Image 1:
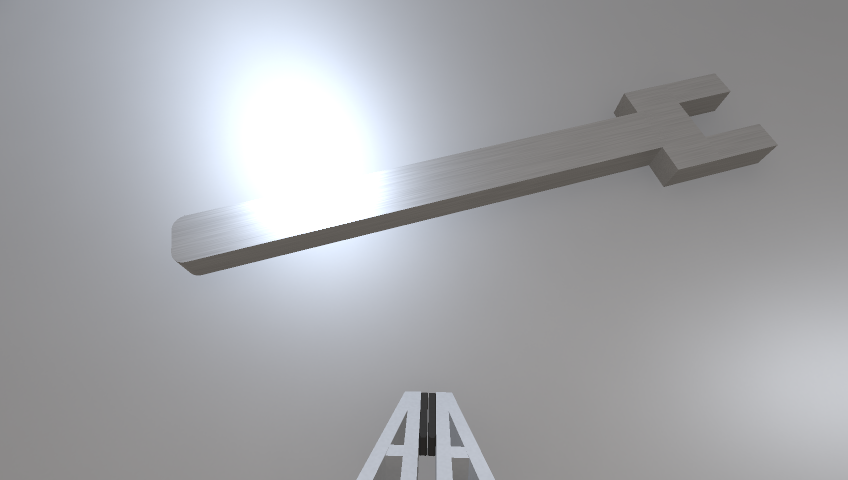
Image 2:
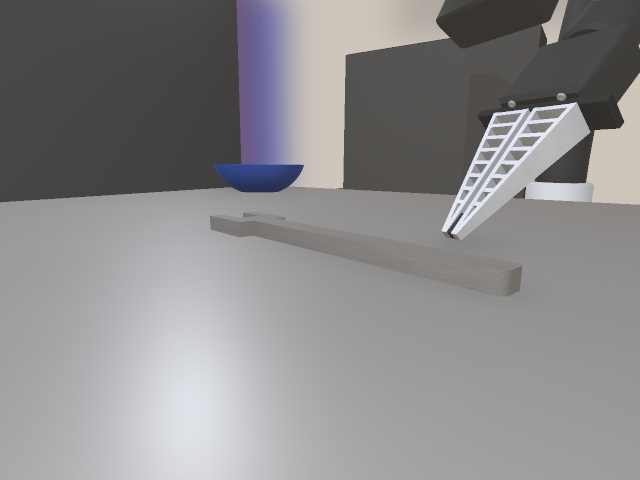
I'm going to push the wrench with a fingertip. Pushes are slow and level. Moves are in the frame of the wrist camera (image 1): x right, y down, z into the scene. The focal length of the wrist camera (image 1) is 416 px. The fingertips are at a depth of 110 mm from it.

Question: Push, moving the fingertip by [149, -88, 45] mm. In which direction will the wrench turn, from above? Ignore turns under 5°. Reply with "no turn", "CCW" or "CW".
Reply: no turn
